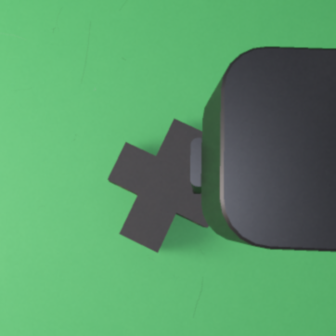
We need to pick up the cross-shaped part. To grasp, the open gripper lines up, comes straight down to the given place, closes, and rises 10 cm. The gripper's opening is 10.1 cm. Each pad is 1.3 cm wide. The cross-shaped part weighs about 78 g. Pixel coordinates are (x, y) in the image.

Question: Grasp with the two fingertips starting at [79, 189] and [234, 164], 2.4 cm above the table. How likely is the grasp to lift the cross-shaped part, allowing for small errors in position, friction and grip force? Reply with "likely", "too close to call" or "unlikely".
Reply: too close to call
